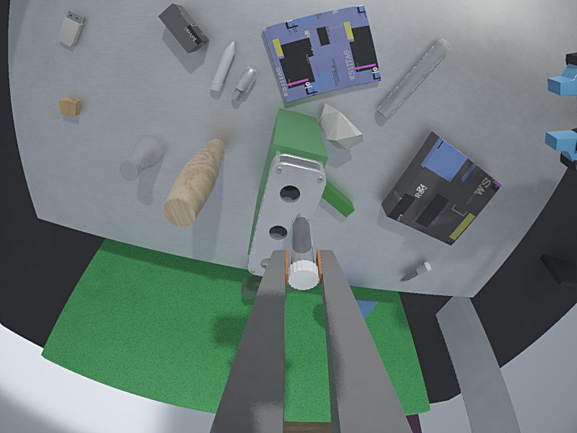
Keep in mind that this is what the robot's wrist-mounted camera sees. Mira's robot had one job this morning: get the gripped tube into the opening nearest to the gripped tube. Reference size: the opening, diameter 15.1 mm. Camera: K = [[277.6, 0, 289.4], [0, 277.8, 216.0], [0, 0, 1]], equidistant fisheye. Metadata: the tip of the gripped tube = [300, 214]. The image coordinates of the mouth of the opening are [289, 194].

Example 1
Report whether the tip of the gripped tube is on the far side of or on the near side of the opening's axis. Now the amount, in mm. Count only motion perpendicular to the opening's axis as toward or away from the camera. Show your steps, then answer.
Tip at [300, 214], opening at [289, 194]
Gap along the axis ≈ 16.4 mm
Pushed straight in, it lands at [299, 201]
Its miss has a component of 7.1 px to the far side
Scale that way ≈ 1.14 px/mm
Offset = 7.1 / 1.14 = 6.2 mm
Answer: Far side, 6.2 mm
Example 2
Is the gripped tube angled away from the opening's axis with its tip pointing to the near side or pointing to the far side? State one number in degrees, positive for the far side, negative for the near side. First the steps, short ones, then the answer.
If it were straight, the gripped tube would be seen about 36° from end-on
It's seen about 36° from end-on
Its rear end leans 36 - 36 = 0°
Answer: 0
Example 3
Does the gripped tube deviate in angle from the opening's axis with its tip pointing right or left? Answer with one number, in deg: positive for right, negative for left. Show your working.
Tip at [300, 214]
50 mm back along its center line: [303, 267]
If it were straight, that would be at [303, 267]
The difference has a component of 0.0 px right
At about 1.8 px/mm, that's 0.0 / 1.8 = 0.0 mm
Its rear end leans asin(0.0 / 50) = 0° that way
Answer: 0
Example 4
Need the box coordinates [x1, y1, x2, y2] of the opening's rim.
[279, 185, 300, 202]
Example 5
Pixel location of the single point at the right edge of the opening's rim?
[300, 194]
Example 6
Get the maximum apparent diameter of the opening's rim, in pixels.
21 px
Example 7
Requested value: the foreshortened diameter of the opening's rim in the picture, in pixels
17 px
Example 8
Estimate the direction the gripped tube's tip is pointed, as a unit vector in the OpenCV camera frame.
[0.00, -0.60, 0.80]
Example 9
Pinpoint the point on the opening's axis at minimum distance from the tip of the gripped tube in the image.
[289, 207]
